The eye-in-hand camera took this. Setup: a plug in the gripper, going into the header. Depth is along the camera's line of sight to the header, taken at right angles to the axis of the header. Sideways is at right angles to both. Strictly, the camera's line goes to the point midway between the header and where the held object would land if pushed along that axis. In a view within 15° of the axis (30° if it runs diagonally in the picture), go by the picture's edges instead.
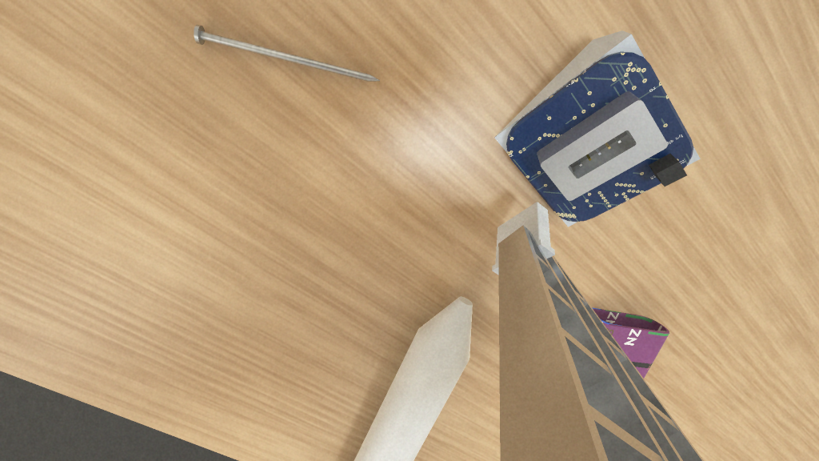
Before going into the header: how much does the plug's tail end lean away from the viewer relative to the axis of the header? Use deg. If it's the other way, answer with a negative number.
6
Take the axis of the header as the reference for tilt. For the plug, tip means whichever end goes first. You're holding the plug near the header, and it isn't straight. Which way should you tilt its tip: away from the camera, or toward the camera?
away
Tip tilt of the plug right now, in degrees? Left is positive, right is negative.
-8°
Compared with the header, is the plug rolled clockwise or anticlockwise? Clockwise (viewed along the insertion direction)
anticlockwise
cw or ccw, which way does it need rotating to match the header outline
cw
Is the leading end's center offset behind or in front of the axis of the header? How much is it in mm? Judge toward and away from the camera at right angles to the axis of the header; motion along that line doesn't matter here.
11 mm behind
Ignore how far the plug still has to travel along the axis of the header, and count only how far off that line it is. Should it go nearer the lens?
Yes
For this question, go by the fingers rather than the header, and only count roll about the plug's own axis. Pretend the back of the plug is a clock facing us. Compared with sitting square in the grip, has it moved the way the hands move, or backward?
It has moved backward, 7°.
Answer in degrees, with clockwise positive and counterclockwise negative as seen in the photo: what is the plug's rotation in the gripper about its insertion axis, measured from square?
-7°
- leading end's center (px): x=521, y=218
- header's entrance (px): x=601, y=155
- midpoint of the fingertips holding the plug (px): x=525, y=247
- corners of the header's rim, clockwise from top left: x=567, y=166, x=627, y=129, x=637, y=144, x=577, y=179
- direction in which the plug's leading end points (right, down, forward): [0.22, -0.71, 0.67]
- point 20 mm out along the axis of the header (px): x=622, y=188
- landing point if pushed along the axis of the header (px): x=520, y=213
